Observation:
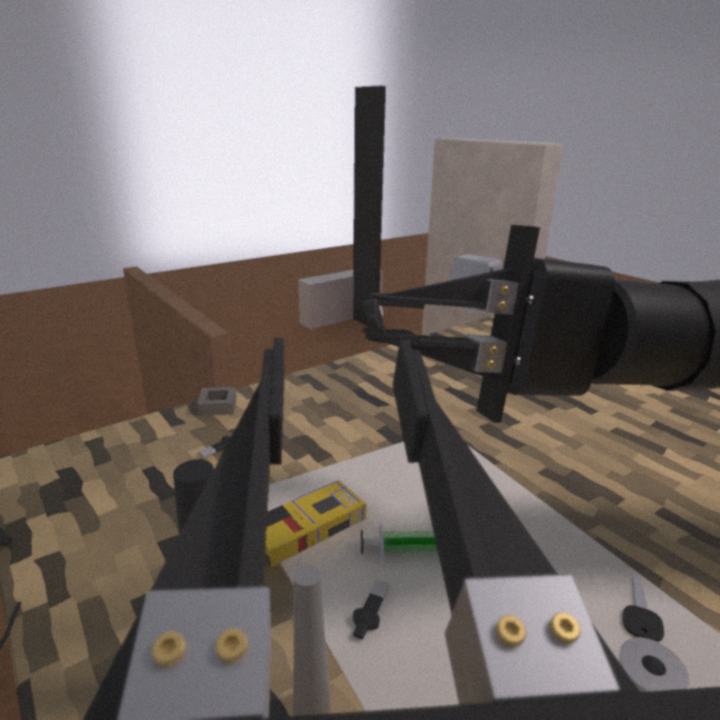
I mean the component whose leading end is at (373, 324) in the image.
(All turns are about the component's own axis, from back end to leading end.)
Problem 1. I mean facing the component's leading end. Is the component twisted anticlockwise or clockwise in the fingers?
anticlockwise
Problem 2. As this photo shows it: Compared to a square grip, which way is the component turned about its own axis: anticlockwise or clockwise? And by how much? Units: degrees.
anticlockwise, 24°
